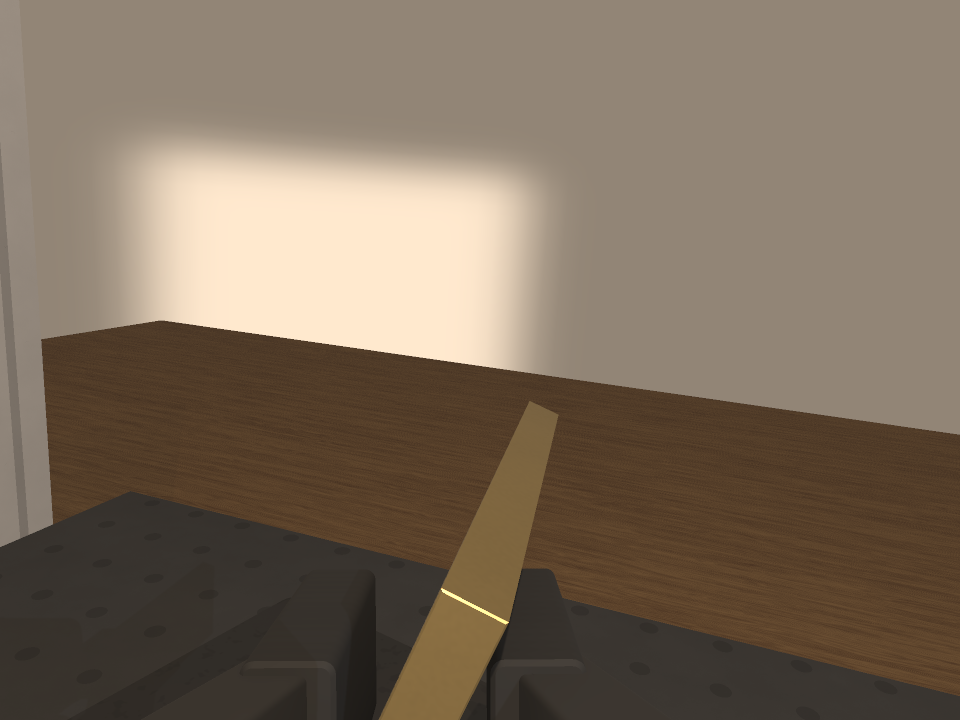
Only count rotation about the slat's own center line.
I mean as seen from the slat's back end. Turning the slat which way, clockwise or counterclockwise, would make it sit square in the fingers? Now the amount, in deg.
counterclockwise, 24°
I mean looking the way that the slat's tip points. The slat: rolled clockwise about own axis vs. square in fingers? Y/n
yes
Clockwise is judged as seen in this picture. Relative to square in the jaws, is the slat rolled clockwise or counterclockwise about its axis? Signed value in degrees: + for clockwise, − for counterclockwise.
24
